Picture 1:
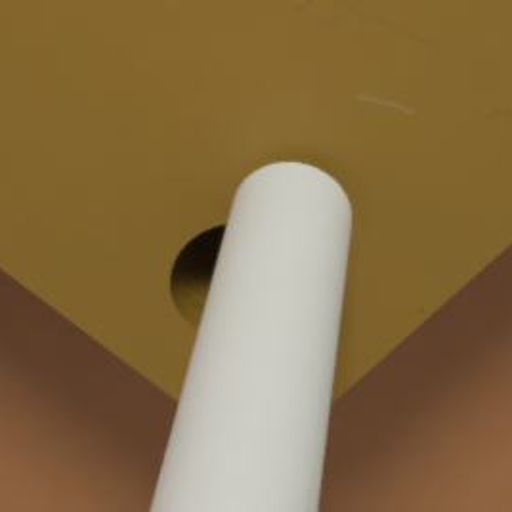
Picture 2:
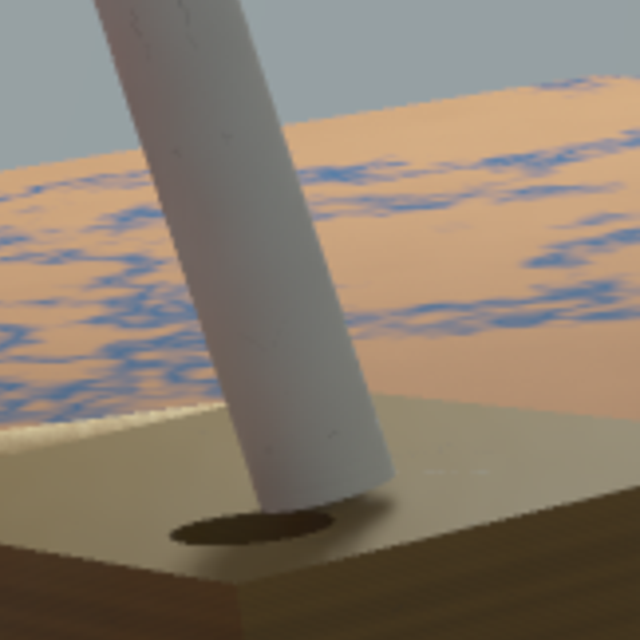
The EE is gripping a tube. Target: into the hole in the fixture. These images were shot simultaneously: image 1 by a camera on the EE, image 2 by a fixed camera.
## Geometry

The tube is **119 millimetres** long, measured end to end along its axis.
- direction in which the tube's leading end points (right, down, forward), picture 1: [0.17, -0.37, 0.92]
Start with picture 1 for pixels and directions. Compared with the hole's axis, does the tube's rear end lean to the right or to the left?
left
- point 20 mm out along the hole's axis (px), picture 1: (245, 397)
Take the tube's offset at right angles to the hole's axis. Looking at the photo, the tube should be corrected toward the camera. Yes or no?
No
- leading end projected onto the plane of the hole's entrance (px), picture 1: (290, 209)
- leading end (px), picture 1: (291, 215)
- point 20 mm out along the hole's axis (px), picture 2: (218, 307)
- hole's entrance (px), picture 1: (237, 282)
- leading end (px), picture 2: (328, 491)
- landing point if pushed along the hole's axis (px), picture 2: (330, 504)
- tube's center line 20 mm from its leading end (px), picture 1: (270, 325)
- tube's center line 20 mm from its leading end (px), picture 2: (258, 279)
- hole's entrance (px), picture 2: (251, 528)
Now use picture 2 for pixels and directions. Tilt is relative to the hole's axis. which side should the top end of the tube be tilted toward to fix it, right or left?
right
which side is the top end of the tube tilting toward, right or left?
left
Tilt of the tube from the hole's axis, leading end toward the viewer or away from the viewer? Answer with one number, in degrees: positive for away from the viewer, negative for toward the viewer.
-1.1
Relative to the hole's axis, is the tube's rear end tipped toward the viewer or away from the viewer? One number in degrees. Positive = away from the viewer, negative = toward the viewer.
1.1
